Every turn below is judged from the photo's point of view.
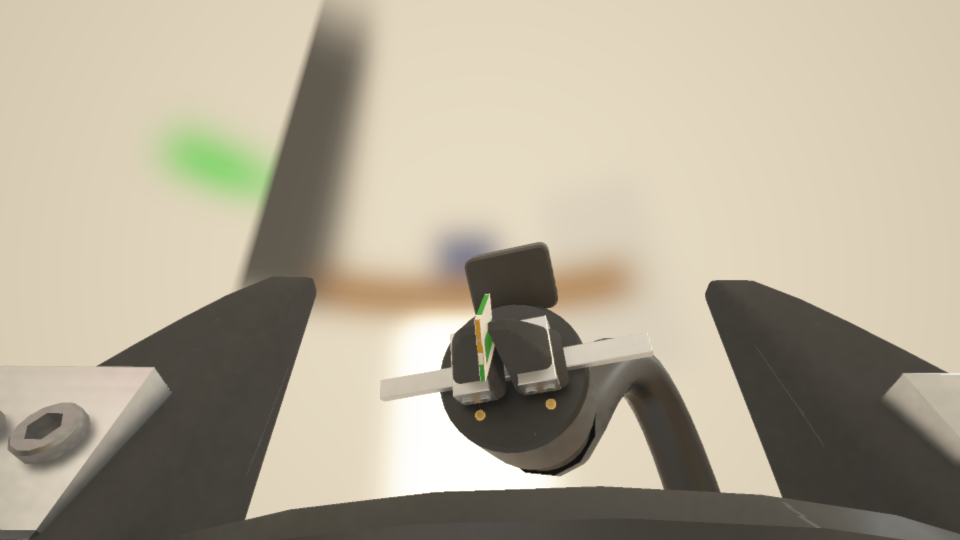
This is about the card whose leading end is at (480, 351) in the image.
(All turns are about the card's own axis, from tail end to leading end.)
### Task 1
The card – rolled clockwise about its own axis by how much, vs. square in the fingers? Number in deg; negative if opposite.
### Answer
9
